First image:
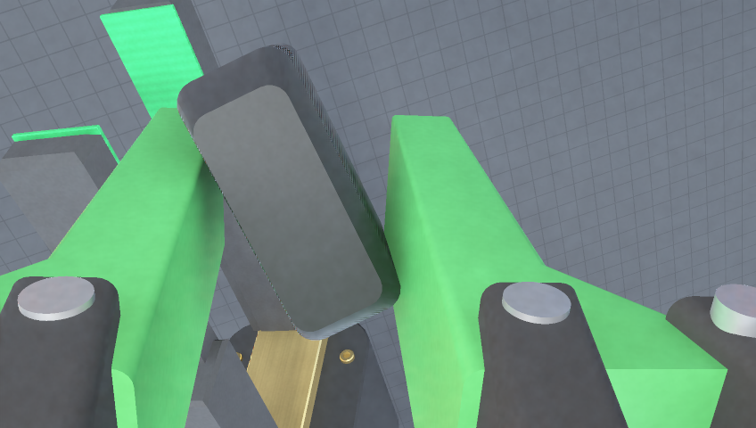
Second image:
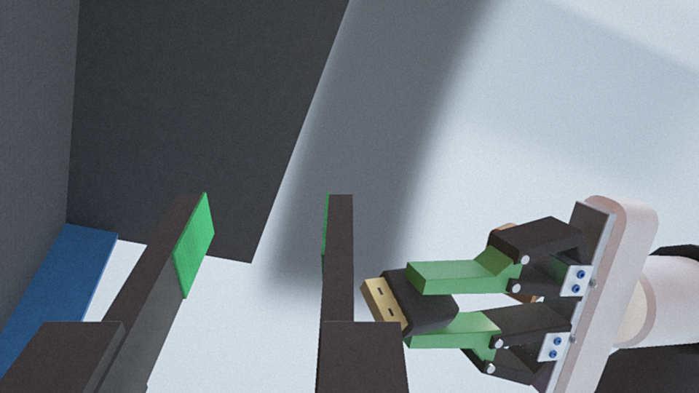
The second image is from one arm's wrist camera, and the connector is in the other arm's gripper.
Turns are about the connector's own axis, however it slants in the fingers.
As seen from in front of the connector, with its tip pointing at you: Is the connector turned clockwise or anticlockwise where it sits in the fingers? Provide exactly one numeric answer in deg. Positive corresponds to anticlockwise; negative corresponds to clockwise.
-28
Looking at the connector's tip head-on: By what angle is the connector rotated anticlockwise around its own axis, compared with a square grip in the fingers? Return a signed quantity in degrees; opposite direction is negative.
-28
